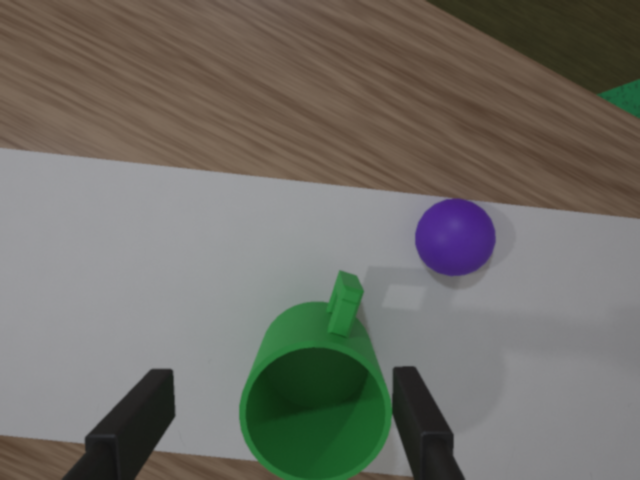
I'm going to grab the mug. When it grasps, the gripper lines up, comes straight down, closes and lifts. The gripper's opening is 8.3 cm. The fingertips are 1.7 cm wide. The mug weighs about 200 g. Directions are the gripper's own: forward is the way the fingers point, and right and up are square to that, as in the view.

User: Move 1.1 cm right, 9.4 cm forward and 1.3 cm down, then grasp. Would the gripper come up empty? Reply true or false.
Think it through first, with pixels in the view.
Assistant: Open fingertips: (248, 339) and (382, 337)
Their height above the table: 3.6 cm
Way in: clear.
The fingers overlap it by 4.1 cm from their tips.
Width at the pads: 7.1 cm
Once gripped, the pads press on it about 20° from head-on.
Weight: about 200 g
Center of mass: (318, 367), 2.2 cm horizontally from the middle of where it's gripped
The pads can hold that.
Answer: false
